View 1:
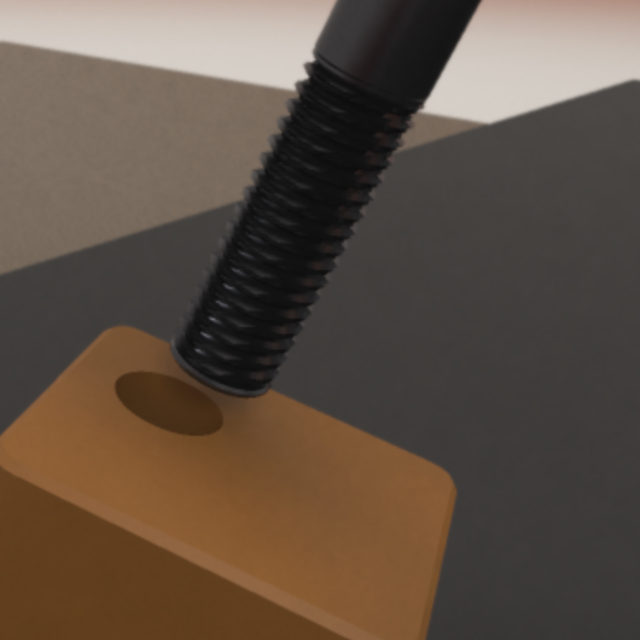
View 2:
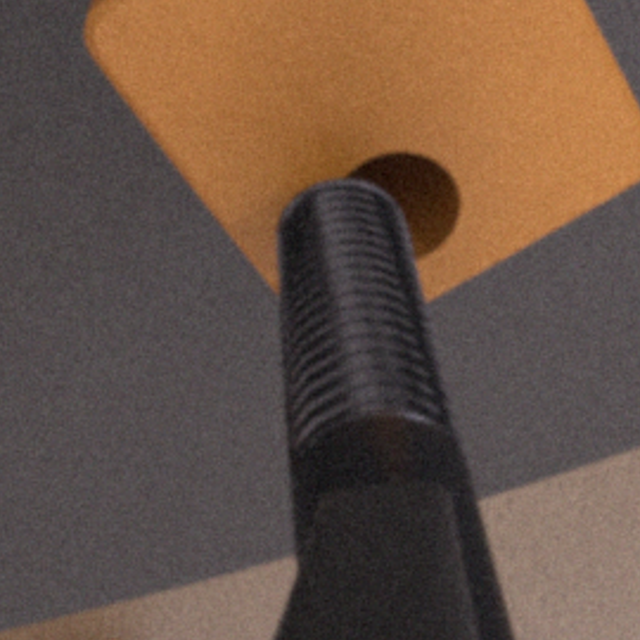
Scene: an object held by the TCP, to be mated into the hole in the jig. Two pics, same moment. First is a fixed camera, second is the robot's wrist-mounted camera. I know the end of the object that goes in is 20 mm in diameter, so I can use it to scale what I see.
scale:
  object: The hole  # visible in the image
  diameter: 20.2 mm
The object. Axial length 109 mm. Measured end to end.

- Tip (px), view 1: (218, 367)
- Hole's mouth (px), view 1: (169, 402)
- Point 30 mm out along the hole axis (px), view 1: (230, 252)
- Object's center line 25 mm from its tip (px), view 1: (280, 247)
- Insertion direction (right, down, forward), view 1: [-0.28, 0.82, 0.50]
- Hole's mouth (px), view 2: (396, 210)
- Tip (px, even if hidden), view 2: (341, 234)
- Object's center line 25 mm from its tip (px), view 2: (355, 325)
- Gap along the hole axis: 6.4 mm
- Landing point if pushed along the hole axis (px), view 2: (337, 212)
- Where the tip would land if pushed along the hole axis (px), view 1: (205, 397)
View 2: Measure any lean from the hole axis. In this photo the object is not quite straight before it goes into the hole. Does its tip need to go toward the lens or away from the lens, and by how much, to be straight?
Toward the lens, 3.7°
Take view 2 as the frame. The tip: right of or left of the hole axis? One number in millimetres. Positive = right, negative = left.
-9.0
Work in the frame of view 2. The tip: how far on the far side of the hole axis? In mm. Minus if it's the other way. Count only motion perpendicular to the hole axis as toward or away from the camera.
-2.1
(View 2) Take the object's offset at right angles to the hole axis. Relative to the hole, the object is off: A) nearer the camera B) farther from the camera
A
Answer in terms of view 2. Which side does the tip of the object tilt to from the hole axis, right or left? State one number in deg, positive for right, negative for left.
1.4
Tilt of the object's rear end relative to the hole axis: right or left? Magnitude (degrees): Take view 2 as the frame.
1.4° left
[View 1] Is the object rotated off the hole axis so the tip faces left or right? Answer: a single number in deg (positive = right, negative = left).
-3.9
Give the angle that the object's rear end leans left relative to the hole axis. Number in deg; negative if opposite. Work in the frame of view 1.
-3.9
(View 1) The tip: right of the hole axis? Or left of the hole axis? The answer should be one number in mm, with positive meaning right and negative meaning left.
5.7
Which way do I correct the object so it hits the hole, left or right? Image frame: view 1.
left
